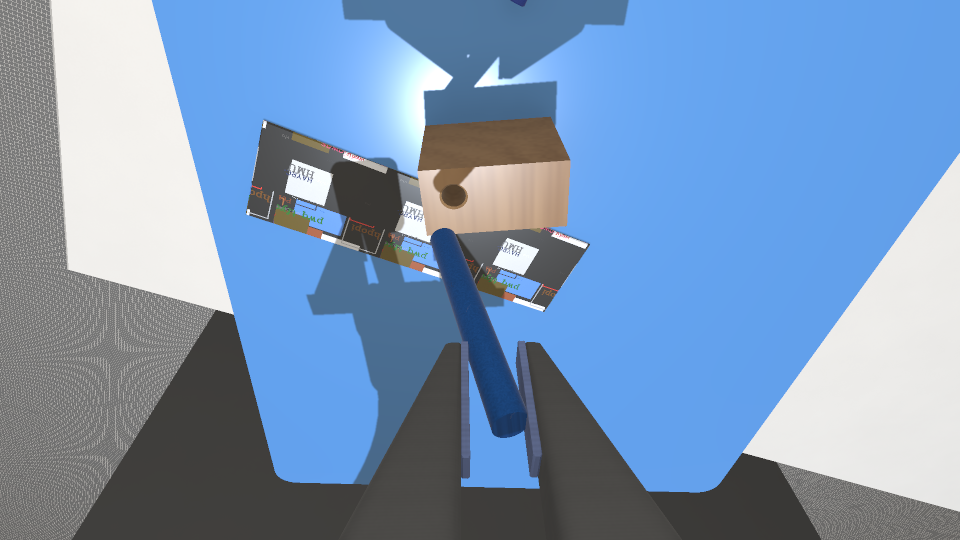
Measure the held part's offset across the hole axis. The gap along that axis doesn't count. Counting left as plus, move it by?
-3.5 mm
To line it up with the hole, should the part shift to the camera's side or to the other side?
the camera's side
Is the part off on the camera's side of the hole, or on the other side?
the other side
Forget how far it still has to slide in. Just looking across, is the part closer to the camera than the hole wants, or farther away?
farther away
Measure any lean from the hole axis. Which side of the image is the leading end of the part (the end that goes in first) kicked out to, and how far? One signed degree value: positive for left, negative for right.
13°
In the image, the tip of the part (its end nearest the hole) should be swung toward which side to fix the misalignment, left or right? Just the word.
right
